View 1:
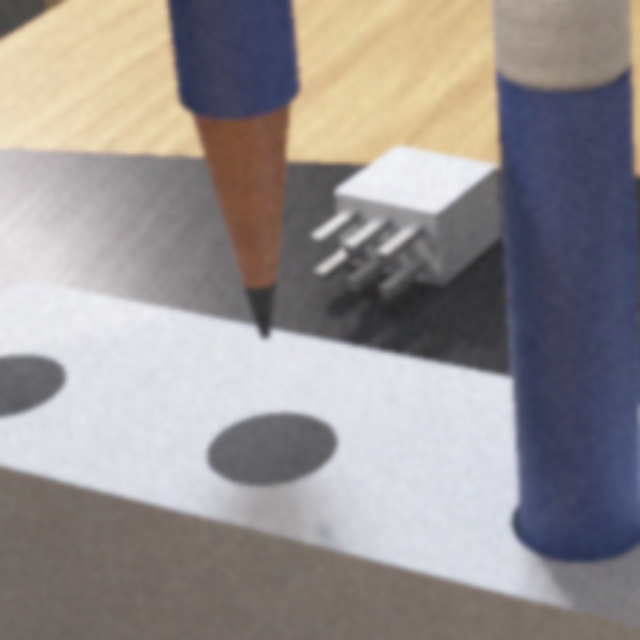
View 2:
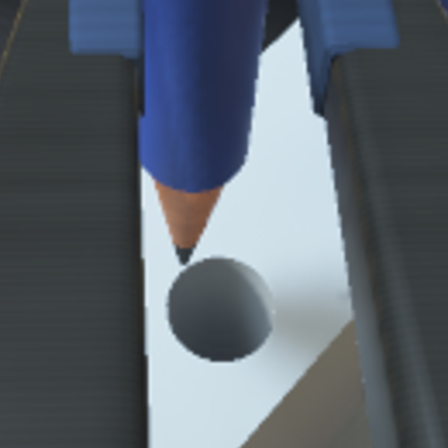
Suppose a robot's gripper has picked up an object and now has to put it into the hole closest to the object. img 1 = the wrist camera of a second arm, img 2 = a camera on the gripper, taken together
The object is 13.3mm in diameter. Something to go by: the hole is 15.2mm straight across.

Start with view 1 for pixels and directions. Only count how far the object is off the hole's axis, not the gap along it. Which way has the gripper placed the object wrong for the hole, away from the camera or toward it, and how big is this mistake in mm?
Away from the camera, 5.2 mm.

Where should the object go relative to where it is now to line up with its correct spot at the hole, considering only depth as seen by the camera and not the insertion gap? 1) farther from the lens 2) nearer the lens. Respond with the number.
2

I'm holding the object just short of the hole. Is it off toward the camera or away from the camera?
It's off away from the camera.

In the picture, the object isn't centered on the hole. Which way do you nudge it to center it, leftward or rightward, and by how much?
Leftward, 0.6 mm

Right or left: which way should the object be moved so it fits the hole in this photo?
left

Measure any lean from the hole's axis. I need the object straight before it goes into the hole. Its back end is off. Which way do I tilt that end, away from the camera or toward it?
Away from the camera.
